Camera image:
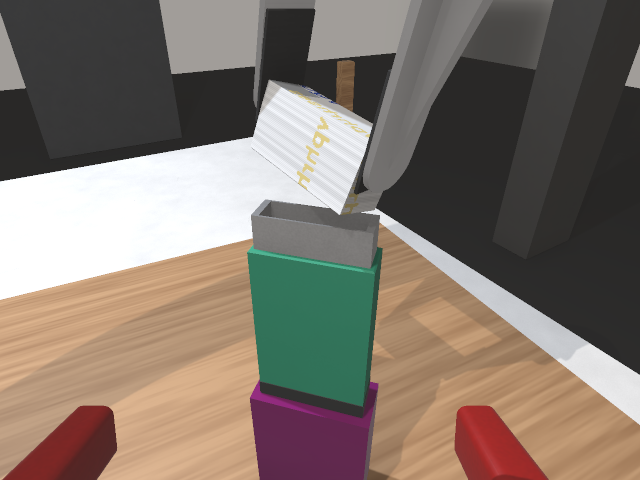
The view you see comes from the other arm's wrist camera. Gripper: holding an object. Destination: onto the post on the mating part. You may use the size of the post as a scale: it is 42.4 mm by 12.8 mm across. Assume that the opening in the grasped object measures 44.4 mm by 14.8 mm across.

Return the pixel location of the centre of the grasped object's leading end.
(309, 177)
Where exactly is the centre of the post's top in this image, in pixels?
(315, 215)
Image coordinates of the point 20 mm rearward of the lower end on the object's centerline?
(329, 122)
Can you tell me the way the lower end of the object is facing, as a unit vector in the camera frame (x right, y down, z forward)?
[-0.32, 0.83, 0.46]
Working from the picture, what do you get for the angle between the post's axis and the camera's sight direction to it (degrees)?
62°
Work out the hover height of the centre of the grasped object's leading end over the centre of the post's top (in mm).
10.4 mm
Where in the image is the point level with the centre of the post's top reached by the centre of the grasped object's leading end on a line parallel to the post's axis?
(309, 204)
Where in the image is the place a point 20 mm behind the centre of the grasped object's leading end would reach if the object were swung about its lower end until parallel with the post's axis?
(309, 120)
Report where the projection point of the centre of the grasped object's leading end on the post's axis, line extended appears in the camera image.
(315, 187)
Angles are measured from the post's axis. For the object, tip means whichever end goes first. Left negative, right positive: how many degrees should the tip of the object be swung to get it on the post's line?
19°
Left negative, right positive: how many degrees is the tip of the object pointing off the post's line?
-19°
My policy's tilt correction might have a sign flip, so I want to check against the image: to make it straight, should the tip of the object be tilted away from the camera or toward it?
The tip should be tilted away from the camera.
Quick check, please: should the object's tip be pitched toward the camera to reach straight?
No
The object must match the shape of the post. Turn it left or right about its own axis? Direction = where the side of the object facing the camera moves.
right
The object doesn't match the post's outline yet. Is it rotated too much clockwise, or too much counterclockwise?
It's rotated too much clockwise.
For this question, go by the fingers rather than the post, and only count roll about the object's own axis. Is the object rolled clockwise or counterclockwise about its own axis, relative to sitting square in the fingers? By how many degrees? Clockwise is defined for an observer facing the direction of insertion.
clockwise, 2°
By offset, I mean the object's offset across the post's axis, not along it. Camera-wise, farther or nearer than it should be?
Farther
